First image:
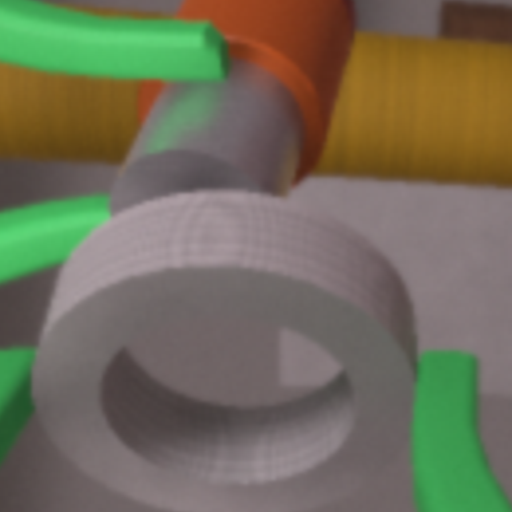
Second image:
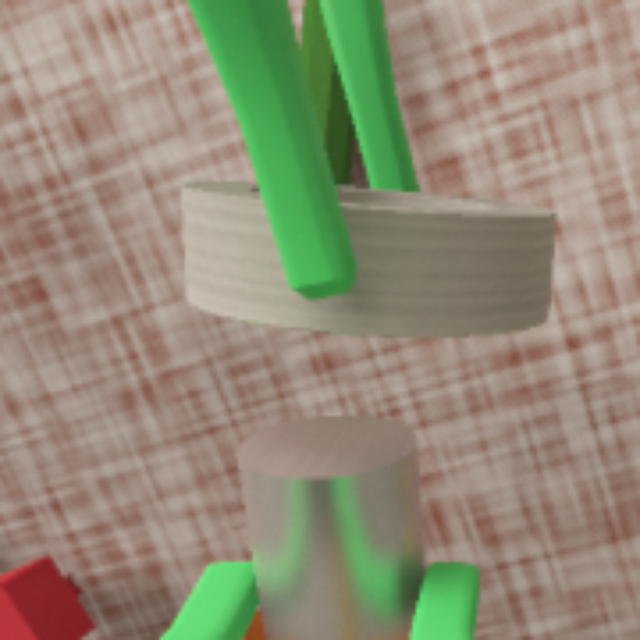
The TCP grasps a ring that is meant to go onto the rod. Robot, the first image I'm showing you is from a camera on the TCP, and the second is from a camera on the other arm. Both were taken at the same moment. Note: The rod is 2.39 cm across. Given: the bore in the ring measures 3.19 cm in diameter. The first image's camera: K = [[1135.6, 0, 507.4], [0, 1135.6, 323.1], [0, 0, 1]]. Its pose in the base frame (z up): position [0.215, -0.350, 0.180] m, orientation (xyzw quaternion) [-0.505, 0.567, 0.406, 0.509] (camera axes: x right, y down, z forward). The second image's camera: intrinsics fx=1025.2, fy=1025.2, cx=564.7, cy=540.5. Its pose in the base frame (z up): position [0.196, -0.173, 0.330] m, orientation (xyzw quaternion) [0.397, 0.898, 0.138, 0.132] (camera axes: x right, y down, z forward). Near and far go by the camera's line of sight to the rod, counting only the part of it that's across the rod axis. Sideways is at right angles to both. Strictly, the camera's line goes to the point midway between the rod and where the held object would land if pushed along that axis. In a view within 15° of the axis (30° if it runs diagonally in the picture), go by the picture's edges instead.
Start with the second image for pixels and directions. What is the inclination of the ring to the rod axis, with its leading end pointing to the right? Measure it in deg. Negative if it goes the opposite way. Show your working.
Leading end at [373, 305]
10 mm back along its center line: [374, 229]
If it were straight, that would be at [367, 229]
The difference has a component of 7.4 px to the right
At about 7.66 px/mm, that's 7.4 / 7.66 = 1.0 mm
Its tail end leans asin(1.0 / 10) = 6° that way, so its leading end points to the left
So: -6
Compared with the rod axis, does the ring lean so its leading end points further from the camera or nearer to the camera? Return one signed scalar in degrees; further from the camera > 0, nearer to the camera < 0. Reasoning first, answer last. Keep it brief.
If it were straight, the ring would be seen about 77° from end-on
It's seen about 82° from end-on
Its tail end leans 82 - 77 = 5° further from the camera, so its leading end points nearer to the camera
So: -5
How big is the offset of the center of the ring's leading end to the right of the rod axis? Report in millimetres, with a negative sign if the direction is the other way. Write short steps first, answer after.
Leading end at [373, 305], rod at [328, 444]
Gap along the axis ≈ 16.7 mm
Pushed straight on, it lands at [383, 421]
Its miss has a component of 57.2 px to the right
Scale that way ≈ 7.3 px/mm
Offset = 57.2 / 7.3 = 7.8 mm
So: +7.8
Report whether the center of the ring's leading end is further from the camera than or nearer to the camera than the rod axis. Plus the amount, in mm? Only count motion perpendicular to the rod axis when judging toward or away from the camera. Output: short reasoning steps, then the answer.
The second image: leading end at [373, 305], rod at [328, 444]
The first image: leading end at [239, 329], rod at [193, 221]
Let g be the gap along the axis, d the offset away from the second image's camera, and s the offset to the right in the second image
s ≈ 7.8 mm
In the second image it looks 18.2 mm out along the axis: 0.94 g + 0.35 d - 0.01 s = 18.2
In the first image it looks 10.8 mm across the axis (right is positive): 0.79 d + 0.62 s = 10.8
Solving: g = 16.6 mm, d = 7.5 mm
So: Further, 7.5 mm
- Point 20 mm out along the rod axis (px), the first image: [158, 308]
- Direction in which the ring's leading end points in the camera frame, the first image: [-0.08, -0.70, 0.71]
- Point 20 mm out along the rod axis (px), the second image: [312, 296]
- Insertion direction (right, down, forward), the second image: [0.00, 0.90, 0.44]
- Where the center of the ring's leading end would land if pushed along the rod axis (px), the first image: [261, 256]
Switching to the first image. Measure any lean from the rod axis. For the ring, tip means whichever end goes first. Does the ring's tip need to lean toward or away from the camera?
It needs to lean away from the camera.
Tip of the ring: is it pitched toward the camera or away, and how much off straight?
Toward, 2°
